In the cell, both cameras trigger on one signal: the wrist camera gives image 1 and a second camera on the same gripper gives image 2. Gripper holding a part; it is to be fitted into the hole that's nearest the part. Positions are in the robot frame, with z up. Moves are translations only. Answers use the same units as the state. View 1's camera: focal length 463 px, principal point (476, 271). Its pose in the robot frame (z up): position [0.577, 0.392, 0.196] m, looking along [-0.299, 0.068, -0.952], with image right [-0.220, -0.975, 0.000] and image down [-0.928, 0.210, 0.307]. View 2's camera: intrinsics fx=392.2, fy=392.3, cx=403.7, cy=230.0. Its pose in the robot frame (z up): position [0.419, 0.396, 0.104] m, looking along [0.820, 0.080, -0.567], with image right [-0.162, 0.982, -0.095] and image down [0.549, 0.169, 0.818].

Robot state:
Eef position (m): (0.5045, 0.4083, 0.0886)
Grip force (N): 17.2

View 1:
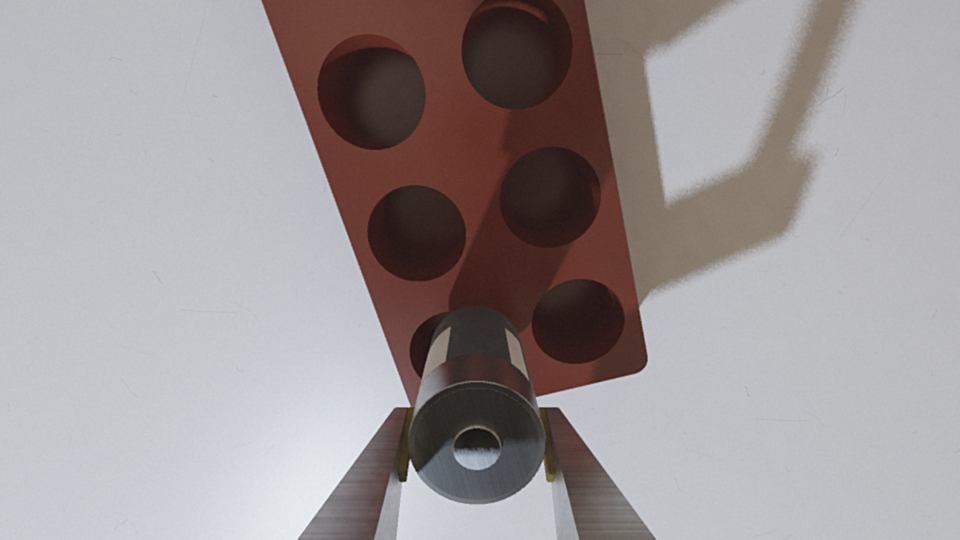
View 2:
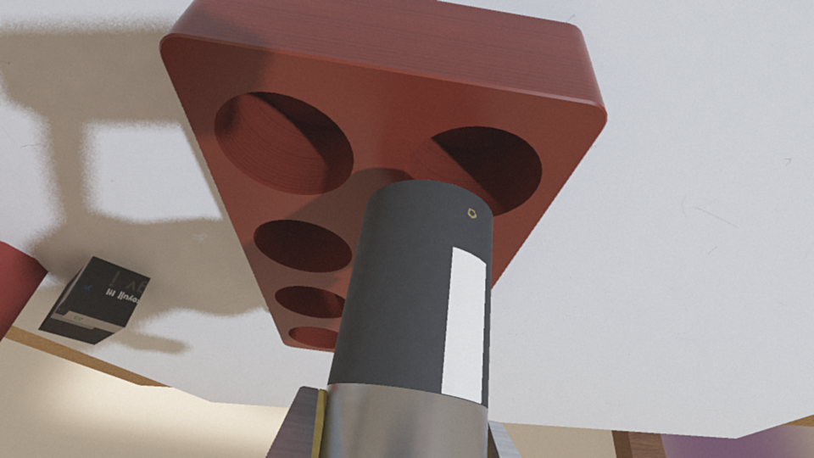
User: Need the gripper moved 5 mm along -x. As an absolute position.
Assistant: (0.4995, 0.4083, 0.0886)
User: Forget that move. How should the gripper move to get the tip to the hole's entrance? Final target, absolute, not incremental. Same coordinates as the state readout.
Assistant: (0.4990, 0.4182, 0.0776)
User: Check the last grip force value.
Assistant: 17.2 N
